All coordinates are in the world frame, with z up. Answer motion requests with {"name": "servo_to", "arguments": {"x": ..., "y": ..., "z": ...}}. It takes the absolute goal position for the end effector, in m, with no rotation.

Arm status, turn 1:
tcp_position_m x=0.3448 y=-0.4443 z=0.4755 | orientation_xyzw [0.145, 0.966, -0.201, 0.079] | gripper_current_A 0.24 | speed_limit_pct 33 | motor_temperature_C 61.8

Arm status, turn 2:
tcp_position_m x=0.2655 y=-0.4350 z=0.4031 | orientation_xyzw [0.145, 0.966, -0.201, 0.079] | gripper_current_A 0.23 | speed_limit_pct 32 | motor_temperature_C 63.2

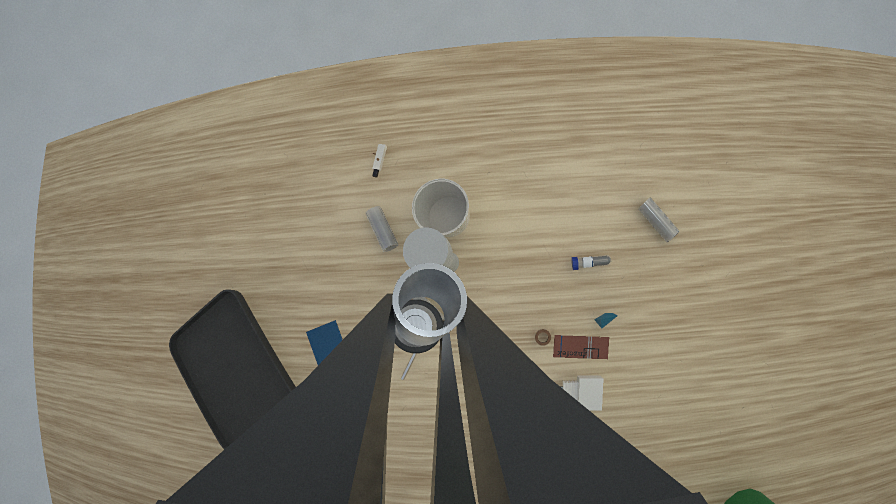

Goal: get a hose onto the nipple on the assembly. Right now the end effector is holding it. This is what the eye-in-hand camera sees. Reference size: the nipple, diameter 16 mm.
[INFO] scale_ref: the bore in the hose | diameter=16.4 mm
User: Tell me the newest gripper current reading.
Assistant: 0.23 A
